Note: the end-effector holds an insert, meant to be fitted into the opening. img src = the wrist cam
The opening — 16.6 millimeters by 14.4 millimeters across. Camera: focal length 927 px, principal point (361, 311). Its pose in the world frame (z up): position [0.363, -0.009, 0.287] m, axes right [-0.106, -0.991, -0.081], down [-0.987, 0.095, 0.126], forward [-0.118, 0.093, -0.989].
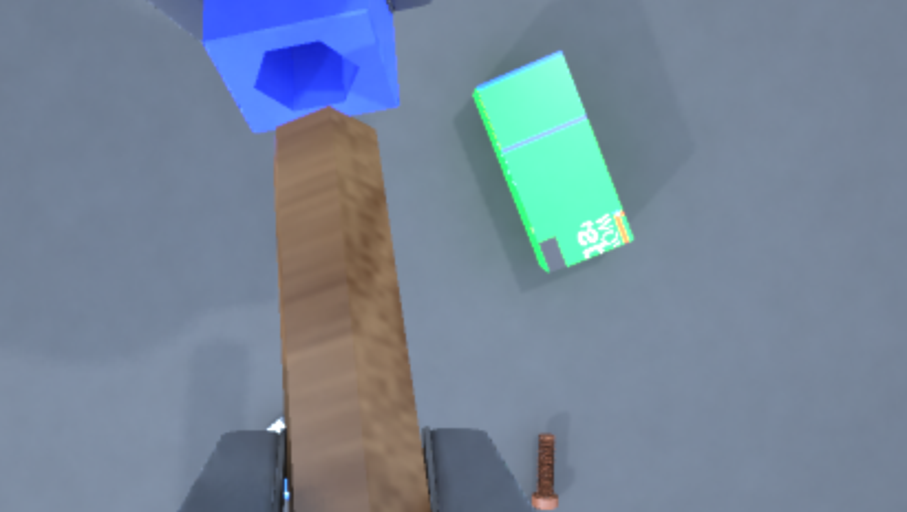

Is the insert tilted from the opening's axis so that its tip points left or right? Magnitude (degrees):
Left, 2°
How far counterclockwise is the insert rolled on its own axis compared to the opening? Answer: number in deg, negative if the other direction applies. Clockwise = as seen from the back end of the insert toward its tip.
+9
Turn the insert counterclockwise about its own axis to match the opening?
No
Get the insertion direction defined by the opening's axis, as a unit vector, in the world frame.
[0.84, 0.00, -0.54]
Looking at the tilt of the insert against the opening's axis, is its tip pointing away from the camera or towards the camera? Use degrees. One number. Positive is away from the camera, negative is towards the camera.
+11
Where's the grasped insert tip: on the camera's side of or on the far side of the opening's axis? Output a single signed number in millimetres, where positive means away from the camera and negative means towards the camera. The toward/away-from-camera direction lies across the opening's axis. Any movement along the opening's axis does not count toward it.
-1
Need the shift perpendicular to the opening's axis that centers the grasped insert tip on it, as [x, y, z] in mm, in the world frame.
[-0.1, 2.4, -0.2]
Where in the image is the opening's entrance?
(306, 77)
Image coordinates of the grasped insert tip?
(323, 149)
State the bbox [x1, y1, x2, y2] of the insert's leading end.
[273, 107, 375, 187]
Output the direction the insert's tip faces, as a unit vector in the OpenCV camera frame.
[-0.09, -0.79, 0.60]
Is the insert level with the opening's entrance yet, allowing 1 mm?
No
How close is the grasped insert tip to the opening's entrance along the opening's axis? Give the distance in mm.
14 mm
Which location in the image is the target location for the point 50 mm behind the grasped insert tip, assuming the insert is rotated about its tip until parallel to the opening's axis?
(335, 491)
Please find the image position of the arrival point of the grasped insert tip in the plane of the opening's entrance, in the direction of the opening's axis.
(321, 74)
